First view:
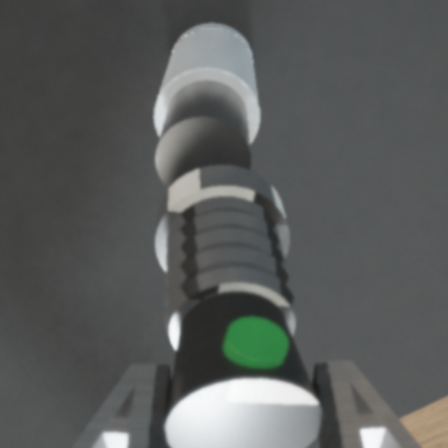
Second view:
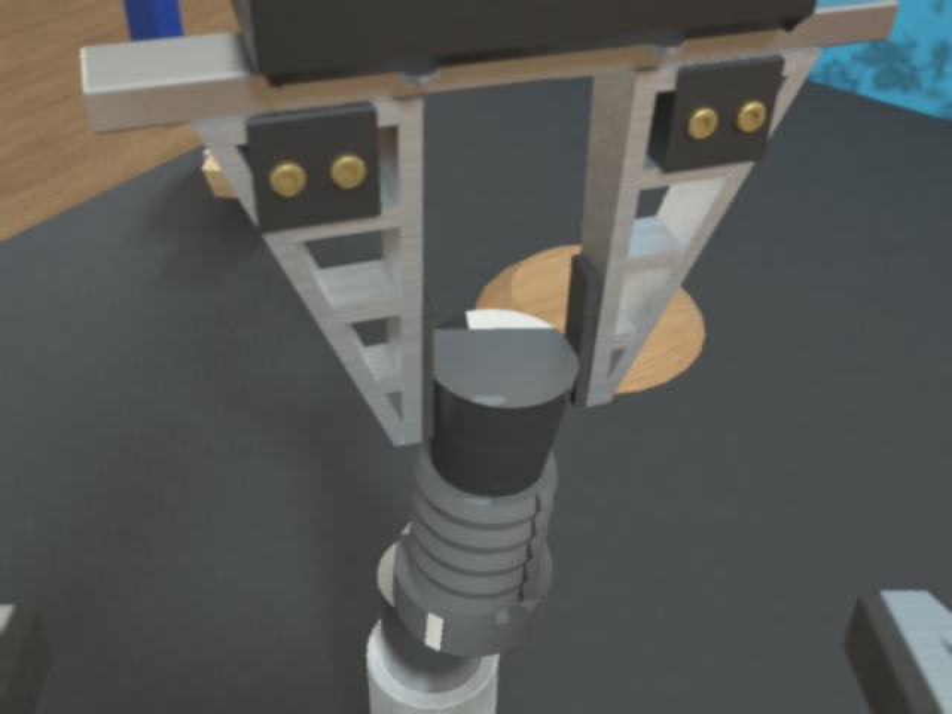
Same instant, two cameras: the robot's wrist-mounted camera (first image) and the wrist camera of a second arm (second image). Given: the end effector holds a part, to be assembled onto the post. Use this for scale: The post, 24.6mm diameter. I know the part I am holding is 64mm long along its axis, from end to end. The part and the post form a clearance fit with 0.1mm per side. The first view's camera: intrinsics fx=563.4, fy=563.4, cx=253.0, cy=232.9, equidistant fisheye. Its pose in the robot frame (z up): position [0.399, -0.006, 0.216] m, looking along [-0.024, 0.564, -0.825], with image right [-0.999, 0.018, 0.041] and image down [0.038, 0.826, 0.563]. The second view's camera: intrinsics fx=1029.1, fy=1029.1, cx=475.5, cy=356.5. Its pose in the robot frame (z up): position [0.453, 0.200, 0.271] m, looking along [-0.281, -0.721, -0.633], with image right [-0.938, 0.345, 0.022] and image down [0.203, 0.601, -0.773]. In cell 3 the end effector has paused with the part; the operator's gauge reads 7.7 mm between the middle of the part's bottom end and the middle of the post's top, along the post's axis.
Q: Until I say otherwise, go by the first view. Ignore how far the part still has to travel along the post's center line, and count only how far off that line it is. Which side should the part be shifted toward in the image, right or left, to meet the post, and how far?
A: Left, 5.0 mm

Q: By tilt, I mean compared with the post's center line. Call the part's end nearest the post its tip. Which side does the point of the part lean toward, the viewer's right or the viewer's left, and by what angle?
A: The viewer's left, 4.0°

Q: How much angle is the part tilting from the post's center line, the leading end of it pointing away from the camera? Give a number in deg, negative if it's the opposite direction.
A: -0.3

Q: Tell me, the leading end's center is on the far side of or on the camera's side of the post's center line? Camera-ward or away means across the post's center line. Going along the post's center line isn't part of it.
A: Far side

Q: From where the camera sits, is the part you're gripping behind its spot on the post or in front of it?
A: Behind
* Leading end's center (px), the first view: (220, 220)
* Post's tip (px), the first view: (203, 161)
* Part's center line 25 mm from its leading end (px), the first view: (227, 283)
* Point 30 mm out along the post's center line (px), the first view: (198, 226)
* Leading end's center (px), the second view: (469, 592)
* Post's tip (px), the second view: (432, 573)
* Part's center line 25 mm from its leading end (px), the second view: (480, 511)
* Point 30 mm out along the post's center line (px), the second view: (431, 479)
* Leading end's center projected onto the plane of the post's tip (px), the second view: (468, 614)
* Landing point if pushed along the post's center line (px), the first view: (220, 205)

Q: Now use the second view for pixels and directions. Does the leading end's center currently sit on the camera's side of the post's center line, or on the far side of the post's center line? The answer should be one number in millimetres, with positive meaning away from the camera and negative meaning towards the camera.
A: -11.3

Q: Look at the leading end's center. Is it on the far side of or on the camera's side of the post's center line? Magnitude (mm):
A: 11.3 mm to the camera's side
